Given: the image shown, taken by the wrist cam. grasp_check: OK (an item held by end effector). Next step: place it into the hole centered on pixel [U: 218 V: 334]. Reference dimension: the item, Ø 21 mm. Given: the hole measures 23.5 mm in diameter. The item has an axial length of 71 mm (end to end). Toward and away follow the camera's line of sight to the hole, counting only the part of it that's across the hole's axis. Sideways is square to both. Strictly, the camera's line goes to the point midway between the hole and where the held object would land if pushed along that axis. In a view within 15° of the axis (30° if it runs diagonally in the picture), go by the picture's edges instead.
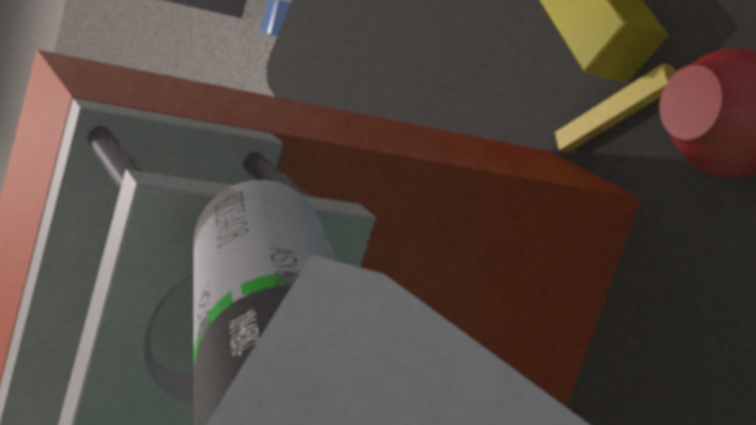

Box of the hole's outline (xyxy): [154, 272, 280, 394]
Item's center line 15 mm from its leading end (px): [265, 275]
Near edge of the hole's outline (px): [182, 290]
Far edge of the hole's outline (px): [253, 375]
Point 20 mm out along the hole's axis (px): [261, 395]
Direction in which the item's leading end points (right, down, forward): [-0.11, -0.18, 0.98]
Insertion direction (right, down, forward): [-0.40, -0.27, 0.87]
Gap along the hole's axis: 9 mm
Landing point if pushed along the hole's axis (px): [239, 221]
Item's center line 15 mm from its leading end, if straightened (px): [295, 282]
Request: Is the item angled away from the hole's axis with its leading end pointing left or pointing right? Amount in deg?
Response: Right, 11.2°
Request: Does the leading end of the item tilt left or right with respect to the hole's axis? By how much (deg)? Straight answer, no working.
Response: Right, 11.2°
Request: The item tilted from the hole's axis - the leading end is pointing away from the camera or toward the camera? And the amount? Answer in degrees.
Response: Away, 15.2°
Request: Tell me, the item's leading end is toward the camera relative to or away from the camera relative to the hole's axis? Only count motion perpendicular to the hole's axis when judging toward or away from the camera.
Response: Toward
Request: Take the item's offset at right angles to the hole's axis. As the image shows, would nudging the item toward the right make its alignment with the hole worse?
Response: Yes
